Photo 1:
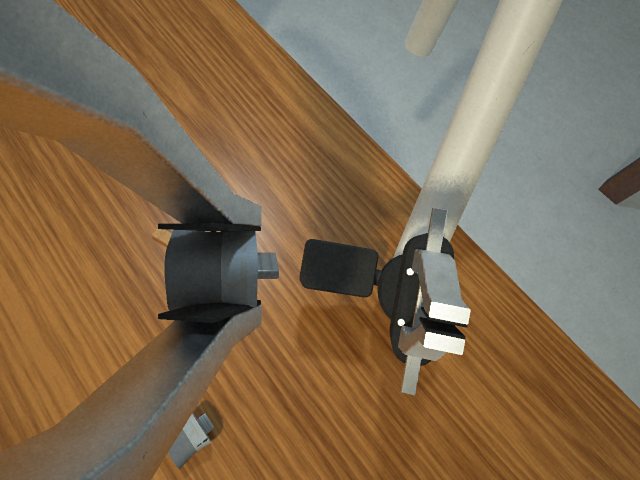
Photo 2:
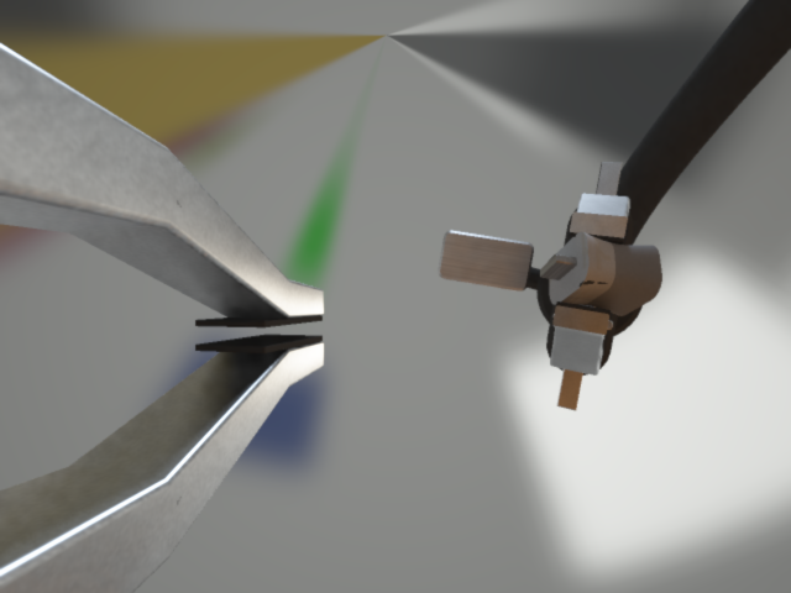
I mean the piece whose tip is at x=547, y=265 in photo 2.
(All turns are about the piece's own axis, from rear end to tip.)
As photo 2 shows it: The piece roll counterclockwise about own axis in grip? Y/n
yes
